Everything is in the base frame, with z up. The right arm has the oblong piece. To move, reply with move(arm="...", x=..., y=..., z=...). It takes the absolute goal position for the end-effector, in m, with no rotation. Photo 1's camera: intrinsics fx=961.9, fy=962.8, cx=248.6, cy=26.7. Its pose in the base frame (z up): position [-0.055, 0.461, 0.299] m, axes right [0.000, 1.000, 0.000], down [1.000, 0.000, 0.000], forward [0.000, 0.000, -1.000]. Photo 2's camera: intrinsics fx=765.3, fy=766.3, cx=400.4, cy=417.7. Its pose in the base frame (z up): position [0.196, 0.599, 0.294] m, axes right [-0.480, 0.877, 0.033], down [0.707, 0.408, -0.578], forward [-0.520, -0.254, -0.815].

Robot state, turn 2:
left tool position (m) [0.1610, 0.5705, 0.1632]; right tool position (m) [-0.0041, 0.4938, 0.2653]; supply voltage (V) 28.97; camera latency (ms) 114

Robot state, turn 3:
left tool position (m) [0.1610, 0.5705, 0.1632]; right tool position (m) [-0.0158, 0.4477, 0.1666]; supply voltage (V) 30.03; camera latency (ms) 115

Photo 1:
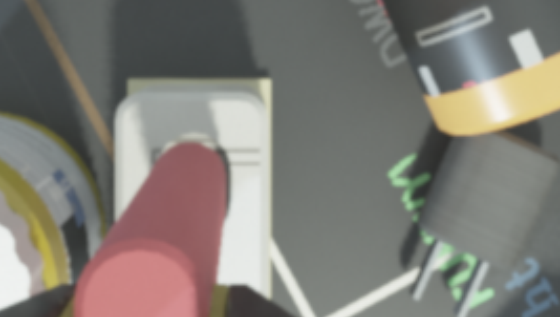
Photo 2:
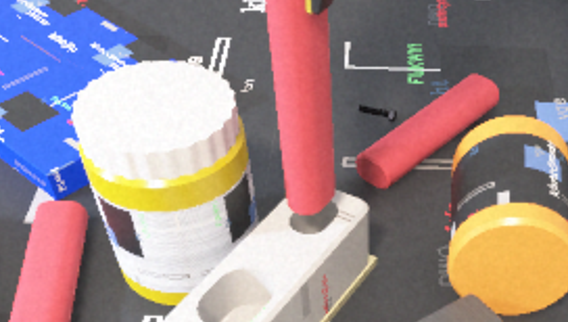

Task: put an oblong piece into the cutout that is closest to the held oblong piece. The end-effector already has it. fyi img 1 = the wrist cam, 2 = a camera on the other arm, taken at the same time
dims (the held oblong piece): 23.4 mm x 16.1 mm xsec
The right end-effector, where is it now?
[-0.0158, 0.4477, 0.1666]
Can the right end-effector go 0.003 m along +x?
move(arm="right", x=-0.0128, y=0.4477, z=0.1666)
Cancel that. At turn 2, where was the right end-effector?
[-0.0041, 0.4938, 0.2653]
